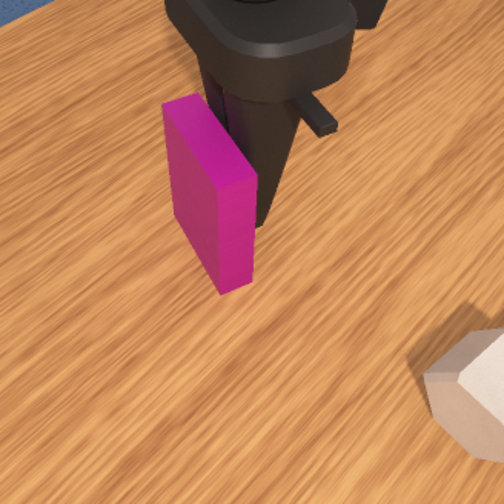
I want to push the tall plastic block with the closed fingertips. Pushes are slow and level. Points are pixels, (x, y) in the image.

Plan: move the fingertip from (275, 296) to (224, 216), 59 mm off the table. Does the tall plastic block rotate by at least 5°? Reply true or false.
false
